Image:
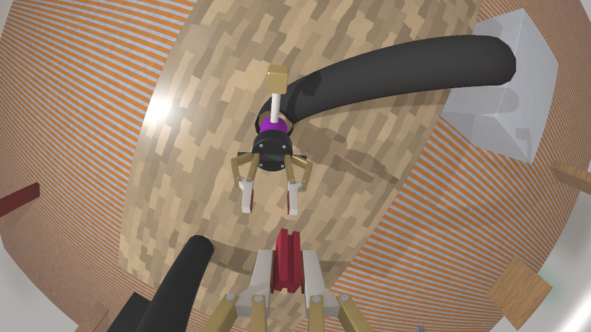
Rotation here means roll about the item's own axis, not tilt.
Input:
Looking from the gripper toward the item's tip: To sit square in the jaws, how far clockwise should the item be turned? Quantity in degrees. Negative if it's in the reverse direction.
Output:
-17

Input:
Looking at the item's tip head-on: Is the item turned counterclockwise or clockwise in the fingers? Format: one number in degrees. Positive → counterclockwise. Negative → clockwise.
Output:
+17

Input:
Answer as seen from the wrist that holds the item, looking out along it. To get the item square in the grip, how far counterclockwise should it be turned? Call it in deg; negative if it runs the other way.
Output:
+17

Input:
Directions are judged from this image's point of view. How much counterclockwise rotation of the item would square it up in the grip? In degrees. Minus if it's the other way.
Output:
+17
